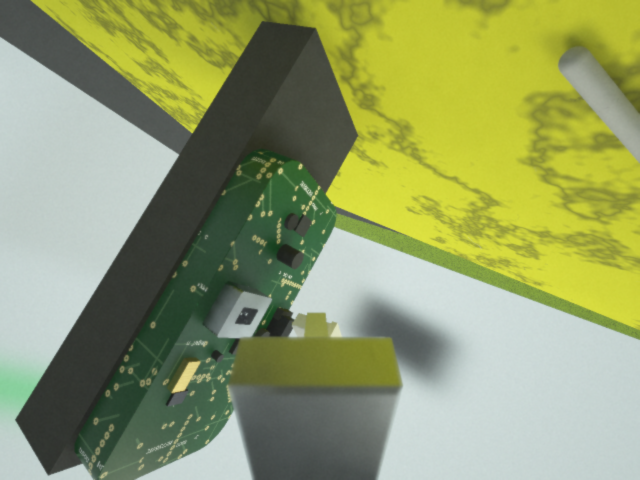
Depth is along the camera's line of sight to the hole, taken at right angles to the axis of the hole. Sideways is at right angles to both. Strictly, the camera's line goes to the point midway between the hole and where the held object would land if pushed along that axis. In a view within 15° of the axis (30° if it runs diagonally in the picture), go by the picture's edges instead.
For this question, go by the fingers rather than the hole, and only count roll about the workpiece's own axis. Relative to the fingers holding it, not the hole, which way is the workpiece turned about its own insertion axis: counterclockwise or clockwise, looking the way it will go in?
Counterclockwise
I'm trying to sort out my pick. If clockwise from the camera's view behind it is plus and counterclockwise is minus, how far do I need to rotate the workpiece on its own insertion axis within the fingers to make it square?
13.1°
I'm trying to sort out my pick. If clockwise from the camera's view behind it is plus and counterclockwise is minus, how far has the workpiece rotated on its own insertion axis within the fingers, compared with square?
-13.1°
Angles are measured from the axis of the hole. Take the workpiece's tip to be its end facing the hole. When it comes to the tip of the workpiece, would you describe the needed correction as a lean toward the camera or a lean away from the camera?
Toward
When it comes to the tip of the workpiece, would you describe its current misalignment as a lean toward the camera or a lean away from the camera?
Away
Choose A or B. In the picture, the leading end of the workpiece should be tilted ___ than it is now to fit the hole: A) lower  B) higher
B
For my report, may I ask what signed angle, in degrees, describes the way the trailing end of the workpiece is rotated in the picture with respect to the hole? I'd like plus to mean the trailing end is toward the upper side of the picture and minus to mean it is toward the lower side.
+12.0°
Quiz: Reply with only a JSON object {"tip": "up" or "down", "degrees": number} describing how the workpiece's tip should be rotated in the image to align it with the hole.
{"tip": "up", "degrees": 12.0}
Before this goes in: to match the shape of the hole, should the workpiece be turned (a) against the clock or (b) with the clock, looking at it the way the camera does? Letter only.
a
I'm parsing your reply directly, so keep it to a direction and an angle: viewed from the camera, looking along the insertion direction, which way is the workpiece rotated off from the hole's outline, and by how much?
clockwise 30.3°
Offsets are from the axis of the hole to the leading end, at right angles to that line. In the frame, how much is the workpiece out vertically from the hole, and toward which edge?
7 mm, toward the top edge
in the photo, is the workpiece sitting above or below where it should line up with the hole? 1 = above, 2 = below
1
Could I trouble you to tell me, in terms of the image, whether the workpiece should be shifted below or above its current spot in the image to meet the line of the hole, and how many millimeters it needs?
Below, 7 mm
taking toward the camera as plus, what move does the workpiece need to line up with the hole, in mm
+13 mm
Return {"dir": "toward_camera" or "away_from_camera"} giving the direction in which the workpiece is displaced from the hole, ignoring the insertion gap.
{"dir": "away_from_camera"}
